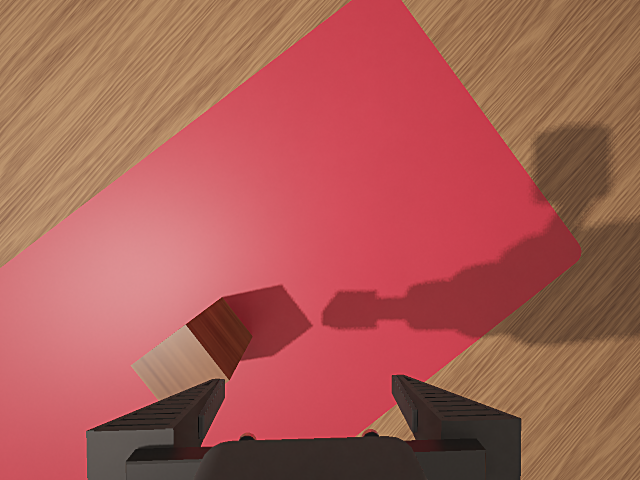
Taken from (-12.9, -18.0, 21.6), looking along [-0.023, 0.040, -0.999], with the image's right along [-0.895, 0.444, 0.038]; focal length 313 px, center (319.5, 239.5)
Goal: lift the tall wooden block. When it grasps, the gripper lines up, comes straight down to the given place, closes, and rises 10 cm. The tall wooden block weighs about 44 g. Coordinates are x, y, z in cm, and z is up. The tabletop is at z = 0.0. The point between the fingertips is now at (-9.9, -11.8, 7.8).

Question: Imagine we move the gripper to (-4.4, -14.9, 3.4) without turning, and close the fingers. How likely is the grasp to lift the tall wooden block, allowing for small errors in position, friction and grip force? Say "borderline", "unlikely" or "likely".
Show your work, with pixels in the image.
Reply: Open fingertips: (135, 346) and (264, 343)
Their height above the table: 3.4 cm
Way in: clear.
The fingers overlap it by 3.1 cm from their tips.
Width at the pads: 4.5 cm
Once gripped, the pads press on it about 10° from head-on.
Weight: about 44 g
Center of mass: (202, 348), 0.4 cm horizontally from the middle of where it's gripped
The pads can hold that.
Answer: likely

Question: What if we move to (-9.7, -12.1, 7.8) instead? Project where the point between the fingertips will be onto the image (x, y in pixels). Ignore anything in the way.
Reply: (303, 383)

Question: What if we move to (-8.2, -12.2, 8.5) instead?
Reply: (269, 405)
